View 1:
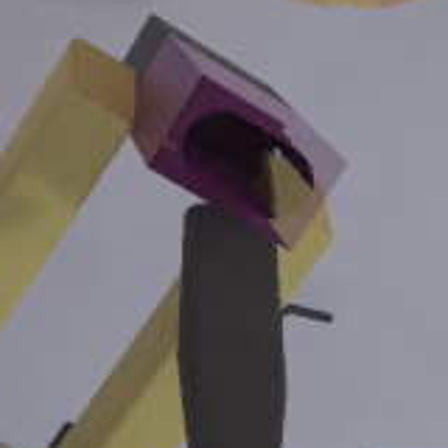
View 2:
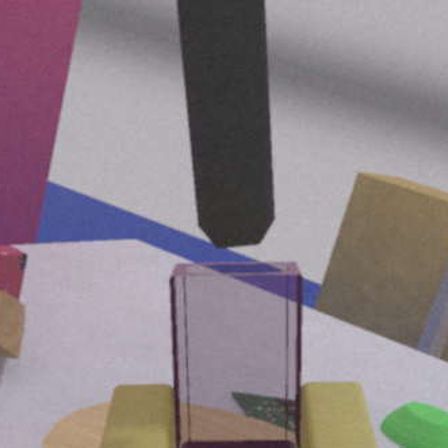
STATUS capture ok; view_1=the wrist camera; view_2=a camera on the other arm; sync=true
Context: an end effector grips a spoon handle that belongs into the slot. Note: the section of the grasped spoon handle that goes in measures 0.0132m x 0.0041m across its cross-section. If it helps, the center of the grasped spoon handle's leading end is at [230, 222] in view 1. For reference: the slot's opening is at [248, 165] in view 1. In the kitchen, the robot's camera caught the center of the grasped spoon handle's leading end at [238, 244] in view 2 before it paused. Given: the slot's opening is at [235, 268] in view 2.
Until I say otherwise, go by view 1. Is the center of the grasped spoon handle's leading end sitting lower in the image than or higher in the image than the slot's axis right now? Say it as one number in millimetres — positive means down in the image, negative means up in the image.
6.2
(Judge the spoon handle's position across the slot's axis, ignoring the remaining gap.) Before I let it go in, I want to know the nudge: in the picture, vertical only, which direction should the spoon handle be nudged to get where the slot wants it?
Up
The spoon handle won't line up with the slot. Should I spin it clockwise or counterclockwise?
Spin it 4° clockwise.
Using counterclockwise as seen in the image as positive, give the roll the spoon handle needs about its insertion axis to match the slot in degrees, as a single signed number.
-4
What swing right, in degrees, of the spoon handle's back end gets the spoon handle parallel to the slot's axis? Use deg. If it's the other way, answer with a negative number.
9
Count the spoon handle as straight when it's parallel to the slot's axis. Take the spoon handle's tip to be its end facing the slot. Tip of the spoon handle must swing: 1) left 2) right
1
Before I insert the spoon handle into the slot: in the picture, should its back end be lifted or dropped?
Lifted
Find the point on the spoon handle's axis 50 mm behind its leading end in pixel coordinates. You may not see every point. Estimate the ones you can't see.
[232, 402]
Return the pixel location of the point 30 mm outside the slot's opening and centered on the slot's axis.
[292, 222]
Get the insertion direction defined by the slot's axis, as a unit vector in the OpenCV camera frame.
[-0.16, -0.39, 0.91]
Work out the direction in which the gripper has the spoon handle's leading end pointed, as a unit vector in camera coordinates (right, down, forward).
[0.00, -0.51, 0.86]
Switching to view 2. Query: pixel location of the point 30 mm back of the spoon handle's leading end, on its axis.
[224, 57]
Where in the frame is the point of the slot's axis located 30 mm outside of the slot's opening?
[233, 92]
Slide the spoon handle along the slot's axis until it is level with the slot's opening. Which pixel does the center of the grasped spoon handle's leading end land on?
[238, 275]
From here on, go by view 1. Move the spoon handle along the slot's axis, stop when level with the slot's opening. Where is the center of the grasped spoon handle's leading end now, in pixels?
[224, 212]
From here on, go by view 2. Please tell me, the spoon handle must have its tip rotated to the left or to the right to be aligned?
To the left.
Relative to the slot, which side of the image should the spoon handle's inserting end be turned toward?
Left
